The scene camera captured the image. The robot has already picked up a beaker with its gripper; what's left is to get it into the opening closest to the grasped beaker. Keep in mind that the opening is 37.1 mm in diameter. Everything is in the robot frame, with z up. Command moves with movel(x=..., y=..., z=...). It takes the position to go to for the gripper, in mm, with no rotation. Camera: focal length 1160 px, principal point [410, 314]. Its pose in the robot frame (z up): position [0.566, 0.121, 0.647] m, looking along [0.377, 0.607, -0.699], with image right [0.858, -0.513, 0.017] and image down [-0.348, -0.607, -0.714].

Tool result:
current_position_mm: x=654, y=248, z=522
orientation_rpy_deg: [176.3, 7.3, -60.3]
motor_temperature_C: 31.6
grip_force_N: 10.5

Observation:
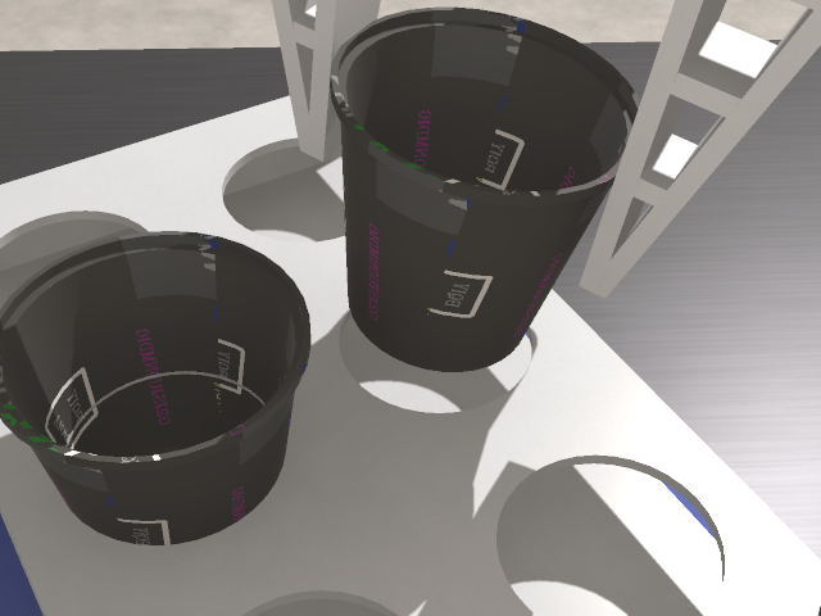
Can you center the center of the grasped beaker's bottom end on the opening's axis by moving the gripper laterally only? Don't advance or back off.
movel(x=654, y=248, z=522)
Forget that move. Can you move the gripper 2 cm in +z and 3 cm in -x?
movel(x=624, y=248, z=542)
